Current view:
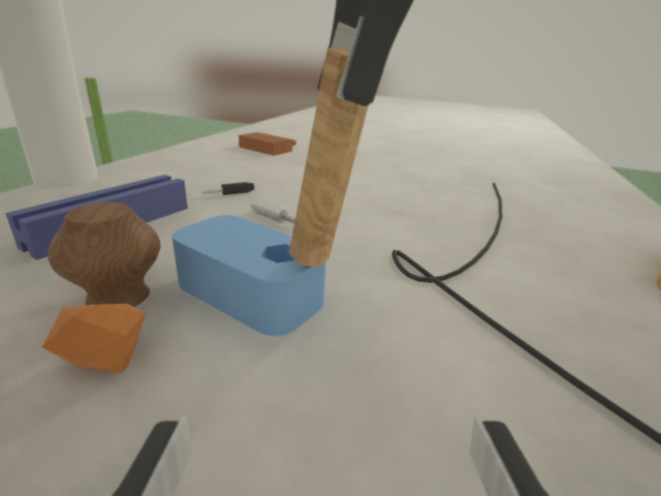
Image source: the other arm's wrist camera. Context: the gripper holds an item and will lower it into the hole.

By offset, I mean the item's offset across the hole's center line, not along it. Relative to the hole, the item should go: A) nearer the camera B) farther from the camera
B
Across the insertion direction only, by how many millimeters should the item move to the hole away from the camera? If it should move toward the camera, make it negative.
+8.0 mm
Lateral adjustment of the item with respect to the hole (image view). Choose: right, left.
Left
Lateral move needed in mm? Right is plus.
-13.0 mm
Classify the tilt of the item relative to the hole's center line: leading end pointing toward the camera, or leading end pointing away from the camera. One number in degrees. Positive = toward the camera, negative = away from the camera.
-7
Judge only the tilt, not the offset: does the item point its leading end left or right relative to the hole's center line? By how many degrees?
left, 9°
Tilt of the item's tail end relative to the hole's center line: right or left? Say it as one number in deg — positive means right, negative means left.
9
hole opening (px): [281, 253]
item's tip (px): [309, 255]
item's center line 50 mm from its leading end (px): [331, 154]
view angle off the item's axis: 56°
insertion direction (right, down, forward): [-0.05, 0.89, 0.45]
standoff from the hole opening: 3.1 mm
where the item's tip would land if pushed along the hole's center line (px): [308, 261]
